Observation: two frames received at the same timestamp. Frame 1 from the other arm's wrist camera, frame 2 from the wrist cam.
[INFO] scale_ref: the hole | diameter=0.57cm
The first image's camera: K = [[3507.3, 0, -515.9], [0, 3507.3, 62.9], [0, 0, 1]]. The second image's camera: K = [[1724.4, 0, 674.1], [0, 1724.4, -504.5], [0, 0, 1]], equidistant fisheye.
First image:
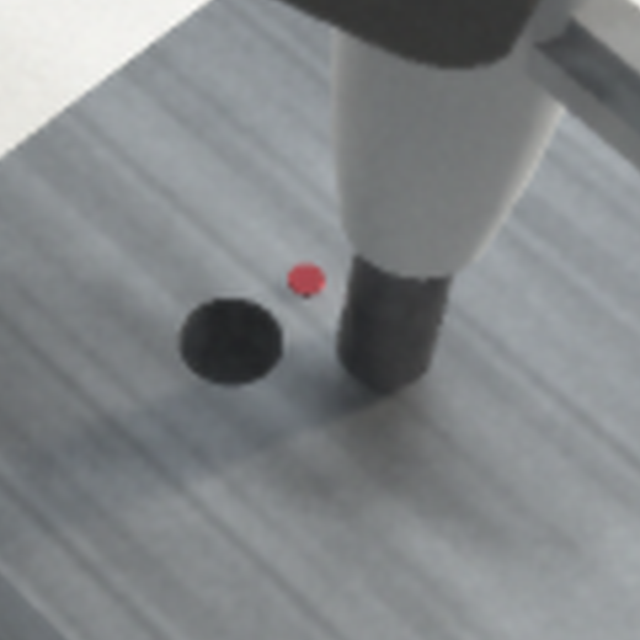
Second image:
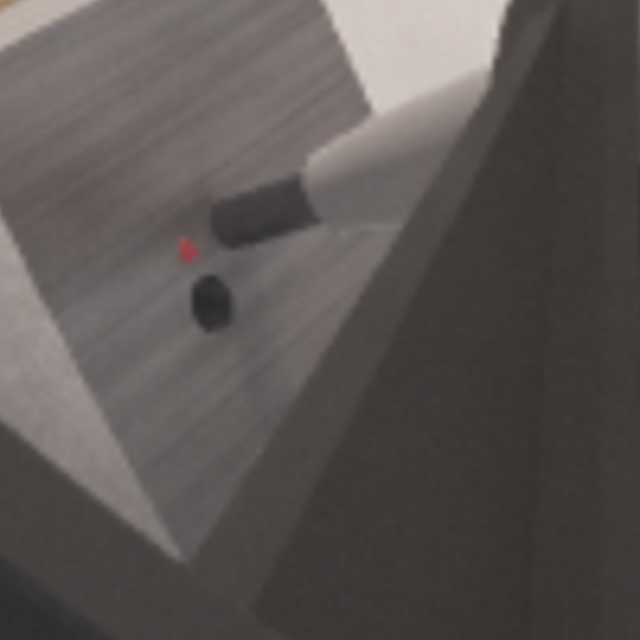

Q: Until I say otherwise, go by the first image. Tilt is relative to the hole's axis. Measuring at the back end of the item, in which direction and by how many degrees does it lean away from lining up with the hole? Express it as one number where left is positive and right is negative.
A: -5.5°
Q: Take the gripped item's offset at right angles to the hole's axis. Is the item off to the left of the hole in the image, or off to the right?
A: It's off to the right.
